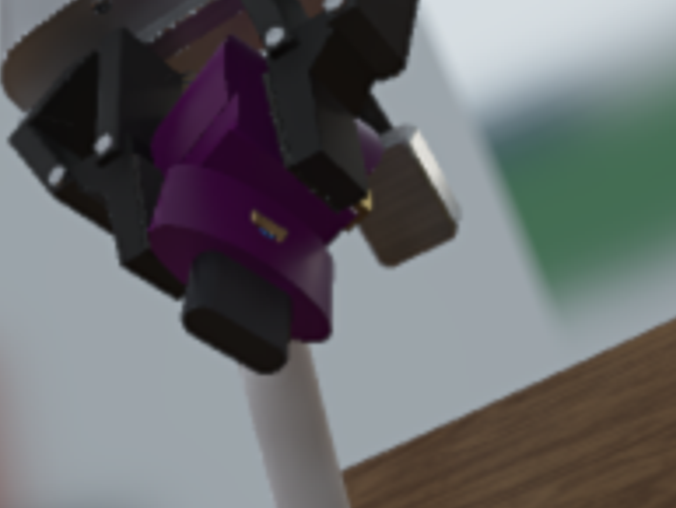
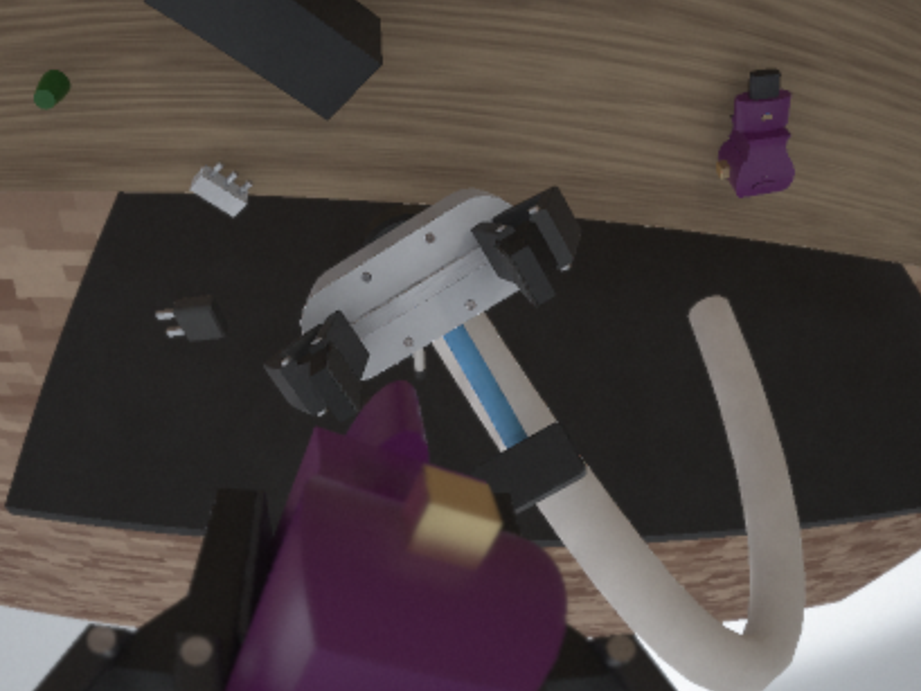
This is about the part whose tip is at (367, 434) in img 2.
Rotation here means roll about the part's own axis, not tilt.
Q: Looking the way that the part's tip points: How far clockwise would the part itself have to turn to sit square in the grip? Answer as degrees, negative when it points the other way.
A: -20

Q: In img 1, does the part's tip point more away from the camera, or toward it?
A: Toward

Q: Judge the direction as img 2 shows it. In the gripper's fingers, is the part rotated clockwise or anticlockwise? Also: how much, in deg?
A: Clockwise, 20 deg

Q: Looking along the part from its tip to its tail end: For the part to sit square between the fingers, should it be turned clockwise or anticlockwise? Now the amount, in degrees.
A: Clockwise, 20 deg
